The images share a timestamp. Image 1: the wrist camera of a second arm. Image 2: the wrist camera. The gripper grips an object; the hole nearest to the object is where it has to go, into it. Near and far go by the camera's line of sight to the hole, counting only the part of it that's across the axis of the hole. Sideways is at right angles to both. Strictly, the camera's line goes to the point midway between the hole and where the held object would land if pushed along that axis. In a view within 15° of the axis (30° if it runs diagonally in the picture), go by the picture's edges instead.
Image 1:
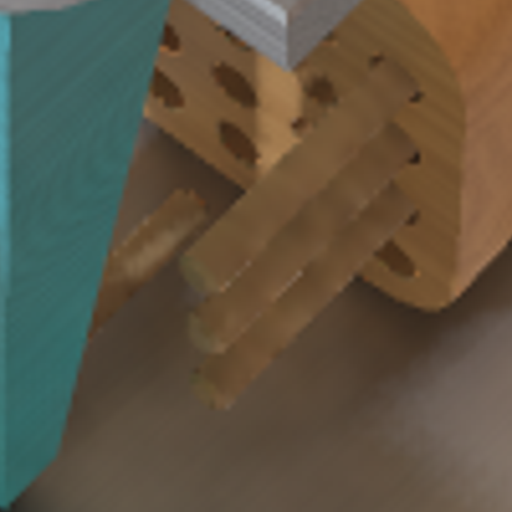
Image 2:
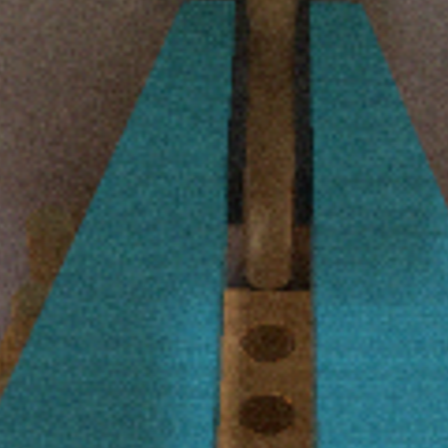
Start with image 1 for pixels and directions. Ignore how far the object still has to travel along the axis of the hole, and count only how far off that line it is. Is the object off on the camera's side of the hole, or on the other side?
the other side
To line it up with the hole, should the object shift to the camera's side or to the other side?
the camera's side
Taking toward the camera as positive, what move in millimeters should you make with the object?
2.9 mm
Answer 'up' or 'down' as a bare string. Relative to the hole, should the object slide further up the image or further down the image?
up
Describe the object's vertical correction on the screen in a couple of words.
Move it up
